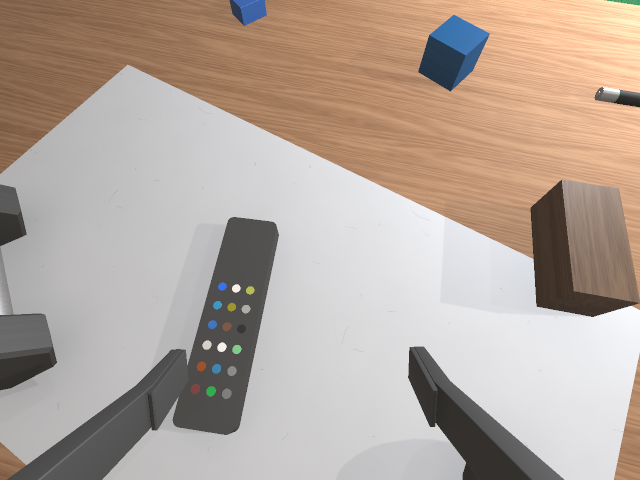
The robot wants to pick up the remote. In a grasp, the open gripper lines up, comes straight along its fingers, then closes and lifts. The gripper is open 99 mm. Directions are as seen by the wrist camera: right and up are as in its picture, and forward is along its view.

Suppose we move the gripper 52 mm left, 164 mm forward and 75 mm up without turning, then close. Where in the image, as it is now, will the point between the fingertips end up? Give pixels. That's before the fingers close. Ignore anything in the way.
[253, 218]

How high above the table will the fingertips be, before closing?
17 mm

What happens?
It's held firmly, and lifts cleanly.

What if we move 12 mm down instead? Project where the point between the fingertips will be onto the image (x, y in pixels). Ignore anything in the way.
[298, 391]

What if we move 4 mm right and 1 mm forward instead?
[307, 362]
